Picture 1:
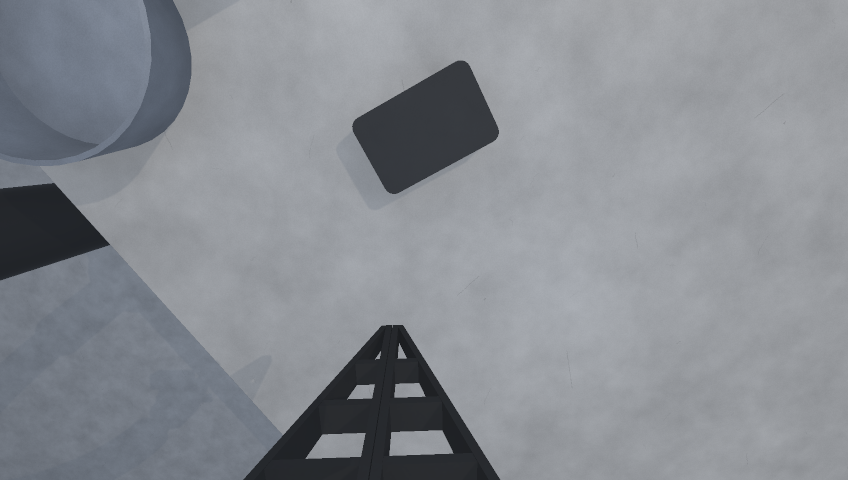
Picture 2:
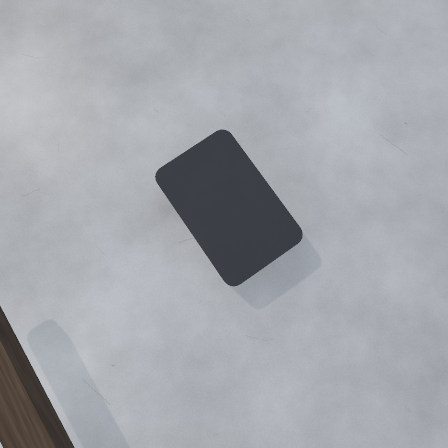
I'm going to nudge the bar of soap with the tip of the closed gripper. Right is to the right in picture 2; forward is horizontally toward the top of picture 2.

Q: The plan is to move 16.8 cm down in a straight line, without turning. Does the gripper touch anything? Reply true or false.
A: false
